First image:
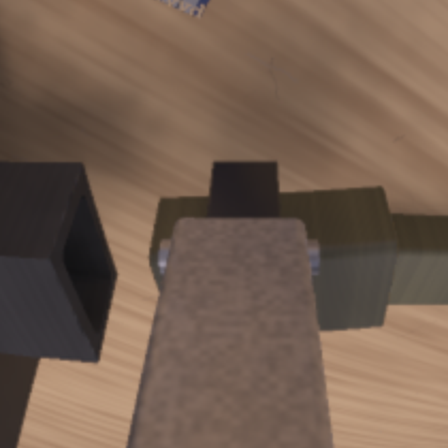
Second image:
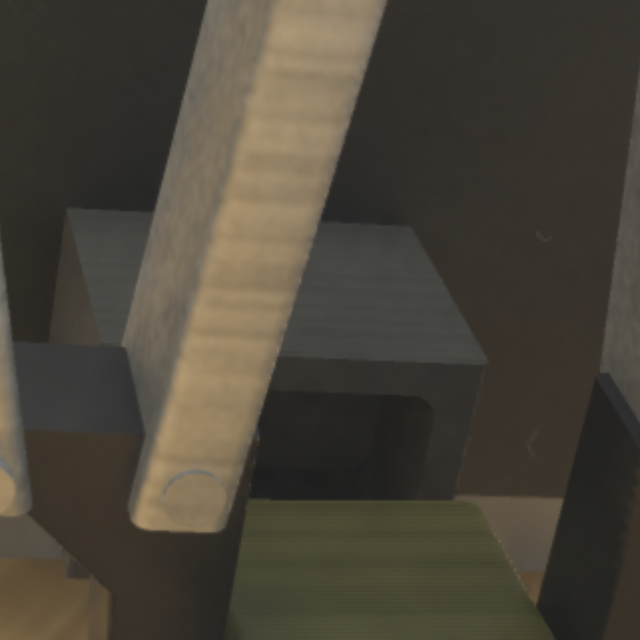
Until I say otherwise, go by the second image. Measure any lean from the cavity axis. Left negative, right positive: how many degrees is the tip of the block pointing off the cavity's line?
-2°
